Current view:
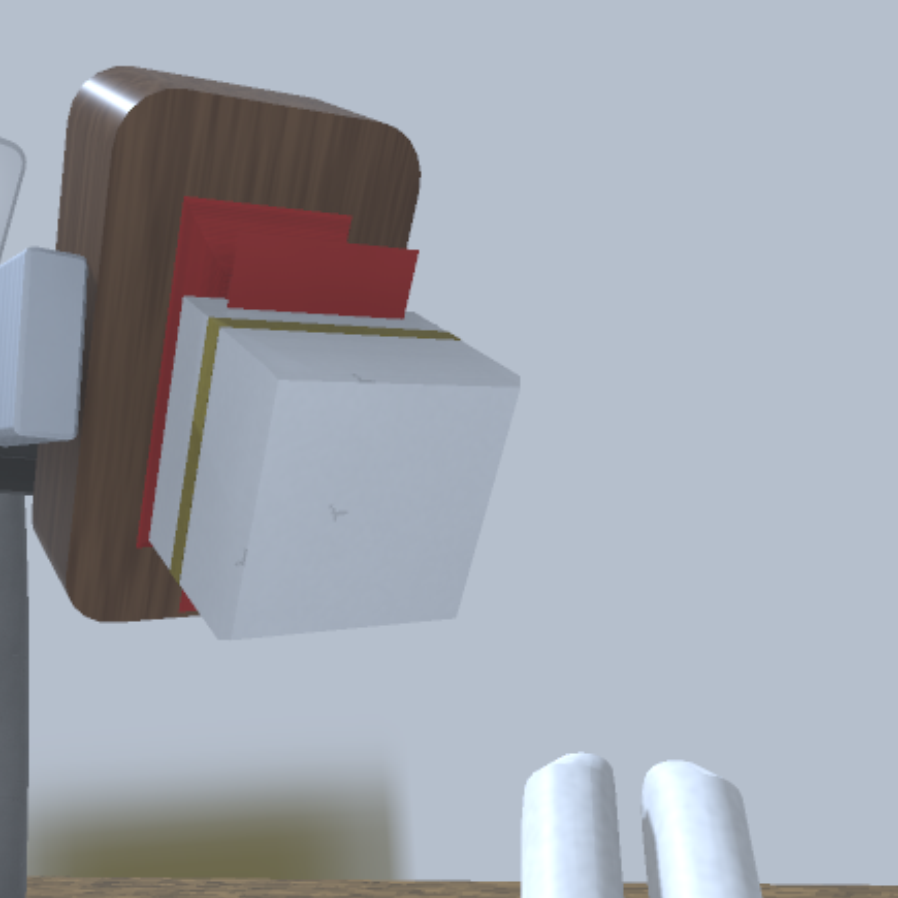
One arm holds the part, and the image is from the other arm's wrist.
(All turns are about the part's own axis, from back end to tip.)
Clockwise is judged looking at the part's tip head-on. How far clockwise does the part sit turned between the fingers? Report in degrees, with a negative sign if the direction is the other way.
-6
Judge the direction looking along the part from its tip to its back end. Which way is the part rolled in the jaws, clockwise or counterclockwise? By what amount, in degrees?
6° counterclockwise
